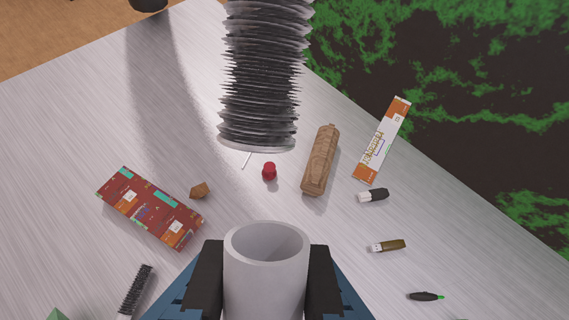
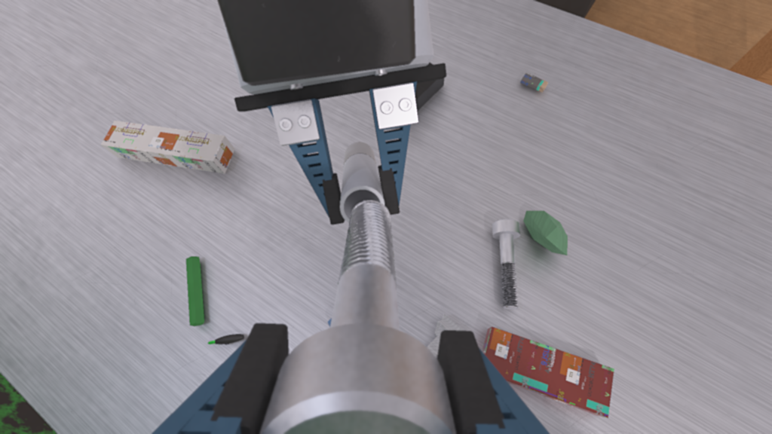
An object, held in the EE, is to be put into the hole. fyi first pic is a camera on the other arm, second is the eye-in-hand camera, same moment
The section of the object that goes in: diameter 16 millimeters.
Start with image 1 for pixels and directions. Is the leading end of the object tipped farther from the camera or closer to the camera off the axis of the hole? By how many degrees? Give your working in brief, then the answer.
Leading end at (256, 143)
20 mm back along its center line: (267, 34)
If it were straight, that would be at (261, 34)
The difference has a component of 0.7 px closer to the camera
At about 1.08 px/mm, that's 0.7 / 1.08 = 0.6 mm
Its rear end leans asin(0.6 / 20) = 2° that way, so its leading end points farther from the camera
Final answer: farther, 2 deg
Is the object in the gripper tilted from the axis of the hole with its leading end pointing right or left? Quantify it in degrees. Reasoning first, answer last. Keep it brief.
Leading end at (256, 143)
20 mm back along its center line: (267, 34)
If it were straight, that would be at (261, 34)
The difference has a component of 6.3 px right
At about 5.63 px/mm, that's 6.3 / 5.63 = 1.1 mm
Its rear end leans asin(1.1 / 20) = 3° that way, so its leading end points left
Final answer: left, 3 deg
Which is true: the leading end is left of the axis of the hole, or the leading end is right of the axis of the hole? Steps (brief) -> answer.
Leading end at (256, 143), hole at (267, 239)
Gap along the axis ≈ 23.5 mm
Pushed straight in, it lands at (251, 249)
Its miss has a component of 15.4 px left
Scale that way ≈ 4.44 px/mm
Offset = 15.4 / 4.44 = 3.5 mm
Final answer: left
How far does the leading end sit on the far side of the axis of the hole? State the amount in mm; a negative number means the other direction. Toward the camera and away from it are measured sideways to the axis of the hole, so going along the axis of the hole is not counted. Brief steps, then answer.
Image 1: leading end at (256, 143), hole at (267, 239)
Image 2: leading end at (370, 218), hole at (362, 207)
Let g be the gap along the axis, d the offset away from image 1's camera, and s the offset to the right in image 1
s ≈ -3.5 mm
In image 1 it looks 18.1 mm out along the axis: 0.86 g + 0.51 d + 0.02 s = 18.1
In image 2 it looks 4.6 mm out along the axis: 0.37 g + 0.92 d + 0.14 s = 4.6
Solving: g = 23.4 mm, d = -3.9 mm
Final answer: -3.9
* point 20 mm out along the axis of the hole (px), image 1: (272, 156)
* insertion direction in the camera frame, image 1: [-0.07, 0.97, 0.25]
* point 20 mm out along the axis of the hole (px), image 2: (363, 225)
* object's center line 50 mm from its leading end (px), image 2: (366, 291)
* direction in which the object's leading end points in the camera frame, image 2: [-0.02, -0.38, 0.93]
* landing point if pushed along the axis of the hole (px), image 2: (368, 197)
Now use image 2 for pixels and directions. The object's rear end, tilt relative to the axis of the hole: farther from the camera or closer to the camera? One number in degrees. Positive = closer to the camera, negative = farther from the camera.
1
